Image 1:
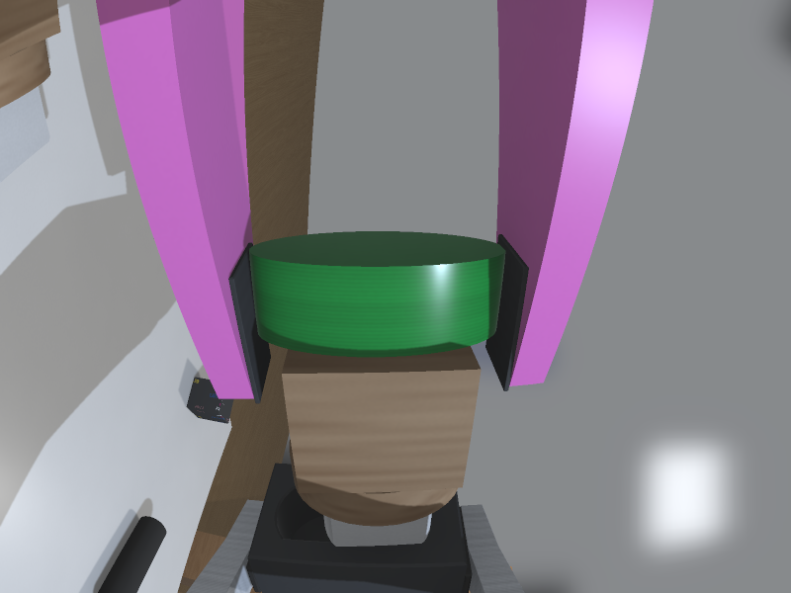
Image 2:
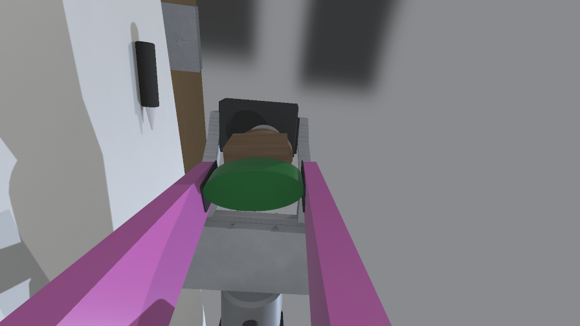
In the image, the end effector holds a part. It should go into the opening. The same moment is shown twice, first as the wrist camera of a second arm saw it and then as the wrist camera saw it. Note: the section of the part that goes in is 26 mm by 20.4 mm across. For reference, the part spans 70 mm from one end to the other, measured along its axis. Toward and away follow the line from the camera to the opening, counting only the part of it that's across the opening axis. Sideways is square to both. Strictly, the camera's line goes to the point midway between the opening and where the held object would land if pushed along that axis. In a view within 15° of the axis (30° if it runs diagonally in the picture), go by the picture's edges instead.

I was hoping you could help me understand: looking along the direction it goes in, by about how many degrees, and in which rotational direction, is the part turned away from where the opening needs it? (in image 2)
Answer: 5° counterclockwise

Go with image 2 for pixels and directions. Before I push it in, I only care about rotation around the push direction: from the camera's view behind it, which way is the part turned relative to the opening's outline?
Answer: Counterclockwise

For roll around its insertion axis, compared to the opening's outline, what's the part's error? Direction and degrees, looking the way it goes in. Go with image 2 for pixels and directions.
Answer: Counterclockwise 5°

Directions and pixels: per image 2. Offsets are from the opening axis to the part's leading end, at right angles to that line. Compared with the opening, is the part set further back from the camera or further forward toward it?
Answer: Further back

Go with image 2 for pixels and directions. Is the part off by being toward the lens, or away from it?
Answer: Away from the lens, 1 mm.

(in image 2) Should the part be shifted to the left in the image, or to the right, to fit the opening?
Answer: It should be shifted to the left.
